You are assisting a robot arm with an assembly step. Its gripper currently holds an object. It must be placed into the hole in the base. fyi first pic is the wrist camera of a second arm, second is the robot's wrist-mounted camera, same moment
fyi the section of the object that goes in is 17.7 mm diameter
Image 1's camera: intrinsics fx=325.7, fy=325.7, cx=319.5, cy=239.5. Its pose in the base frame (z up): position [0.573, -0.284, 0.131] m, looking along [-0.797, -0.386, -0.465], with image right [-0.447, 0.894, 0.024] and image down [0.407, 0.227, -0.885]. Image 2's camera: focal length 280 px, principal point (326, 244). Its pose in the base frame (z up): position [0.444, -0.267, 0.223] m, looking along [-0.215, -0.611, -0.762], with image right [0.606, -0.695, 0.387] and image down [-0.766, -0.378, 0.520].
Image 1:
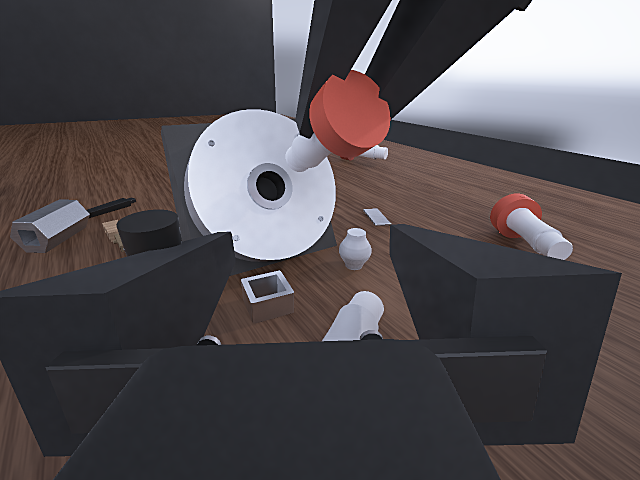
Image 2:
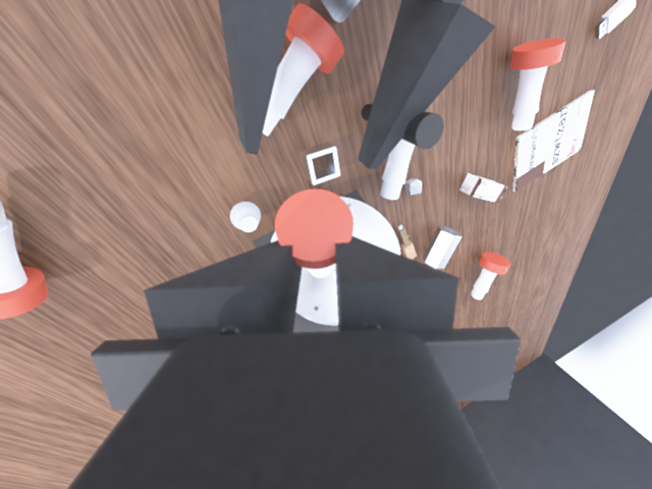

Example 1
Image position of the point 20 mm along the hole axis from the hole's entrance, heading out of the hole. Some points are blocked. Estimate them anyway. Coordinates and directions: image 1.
(281, 177)
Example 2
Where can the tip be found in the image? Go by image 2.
(320, 265)
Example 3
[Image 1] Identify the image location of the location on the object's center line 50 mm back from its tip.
(335, 127)
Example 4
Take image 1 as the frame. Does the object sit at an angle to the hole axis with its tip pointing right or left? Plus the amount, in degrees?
0°
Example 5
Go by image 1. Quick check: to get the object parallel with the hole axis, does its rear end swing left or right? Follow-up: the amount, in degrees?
0°
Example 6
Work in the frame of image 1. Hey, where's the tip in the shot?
(297, 159)
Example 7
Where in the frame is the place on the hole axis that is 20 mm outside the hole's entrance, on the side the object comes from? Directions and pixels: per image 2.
(332, 241)
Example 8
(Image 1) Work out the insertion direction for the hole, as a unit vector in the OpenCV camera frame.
[-0.46, 0.11, 0.88]
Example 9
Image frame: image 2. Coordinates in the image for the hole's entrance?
(333, 250)
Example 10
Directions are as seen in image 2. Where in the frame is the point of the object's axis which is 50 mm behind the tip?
(316, 240)
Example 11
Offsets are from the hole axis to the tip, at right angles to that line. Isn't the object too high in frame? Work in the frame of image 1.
Yes
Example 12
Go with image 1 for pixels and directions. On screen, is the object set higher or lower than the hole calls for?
higher
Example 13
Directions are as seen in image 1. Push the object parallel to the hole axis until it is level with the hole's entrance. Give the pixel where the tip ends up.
(288, 167)
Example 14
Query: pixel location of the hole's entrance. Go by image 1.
(270, 185)
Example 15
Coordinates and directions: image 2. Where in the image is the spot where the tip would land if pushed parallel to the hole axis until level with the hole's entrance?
(321, 271)
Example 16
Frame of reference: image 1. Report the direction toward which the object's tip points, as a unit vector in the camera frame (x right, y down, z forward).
[-0.46, 0.11, 0.88]
